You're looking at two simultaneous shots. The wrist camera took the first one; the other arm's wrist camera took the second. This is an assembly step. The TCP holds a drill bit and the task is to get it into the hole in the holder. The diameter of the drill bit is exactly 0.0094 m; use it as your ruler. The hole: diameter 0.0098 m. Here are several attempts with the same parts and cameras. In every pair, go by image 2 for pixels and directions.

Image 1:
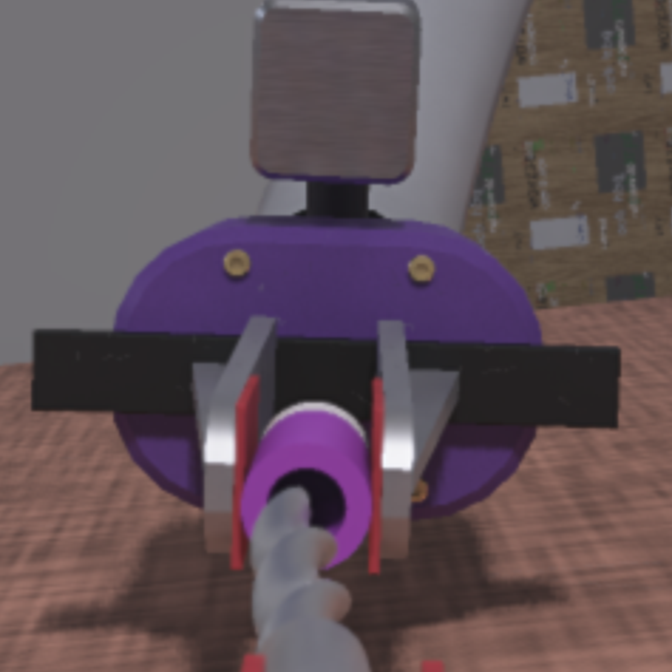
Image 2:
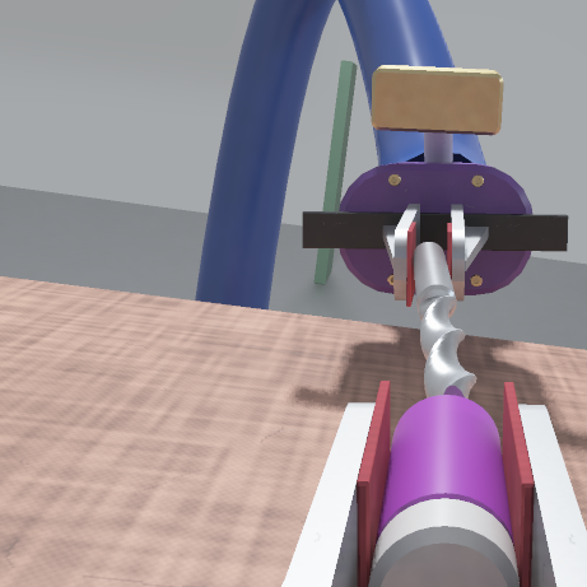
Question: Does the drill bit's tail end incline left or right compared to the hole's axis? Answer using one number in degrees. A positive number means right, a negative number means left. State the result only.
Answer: -4
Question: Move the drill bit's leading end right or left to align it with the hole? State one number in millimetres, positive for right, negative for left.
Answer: -1
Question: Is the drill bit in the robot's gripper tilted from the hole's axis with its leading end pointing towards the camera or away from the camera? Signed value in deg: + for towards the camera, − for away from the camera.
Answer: -1
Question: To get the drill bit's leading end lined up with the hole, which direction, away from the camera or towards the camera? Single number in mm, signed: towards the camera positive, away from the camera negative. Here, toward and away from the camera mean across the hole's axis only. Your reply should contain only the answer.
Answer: 0
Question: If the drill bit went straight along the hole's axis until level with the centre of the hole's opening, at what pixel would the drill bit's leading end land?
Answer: [456, 444]

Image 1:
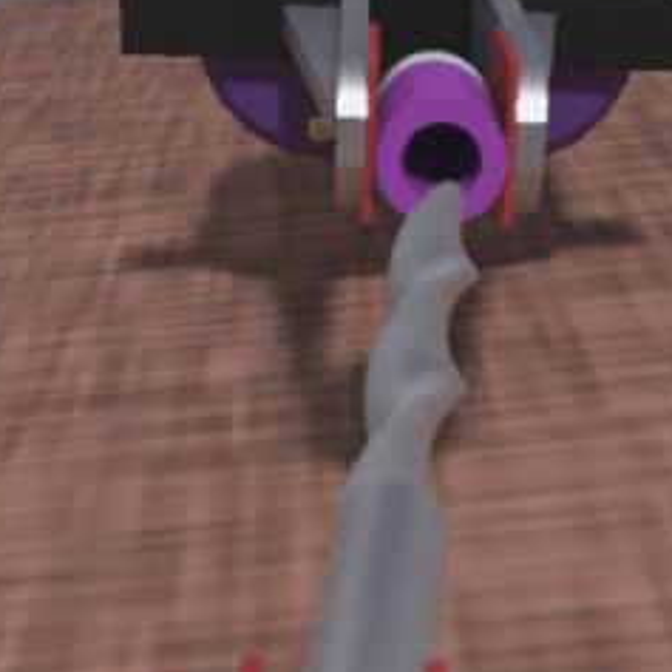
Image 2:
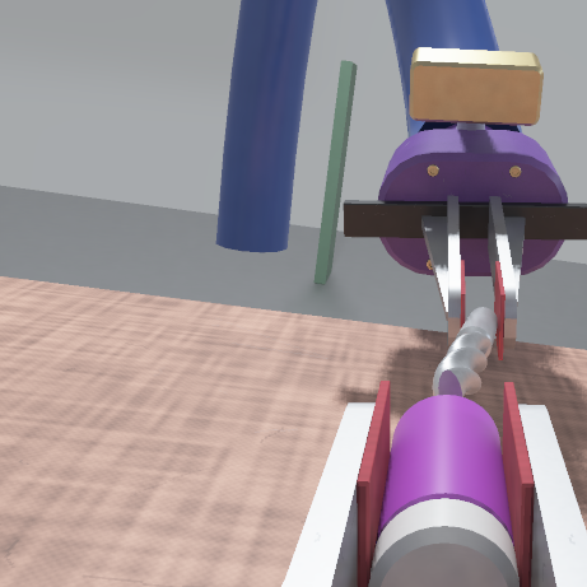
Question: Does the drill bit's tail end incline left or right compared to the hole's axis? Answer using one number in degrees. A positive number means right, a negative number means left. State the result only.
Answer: 5
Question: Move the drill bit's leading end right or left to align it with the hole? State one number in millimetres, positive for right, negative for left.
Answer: -1
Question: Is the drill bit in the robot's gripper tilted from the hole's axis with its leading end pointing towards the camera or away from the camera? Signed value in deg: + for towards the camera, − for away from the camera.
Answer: 10
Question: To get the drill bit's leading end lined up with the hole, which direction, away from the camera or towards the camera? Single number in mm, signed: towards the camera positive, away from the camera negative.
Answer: 1
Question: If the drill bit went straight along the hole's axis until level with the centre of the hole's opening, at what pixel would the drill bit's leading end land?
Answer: [450, 455]
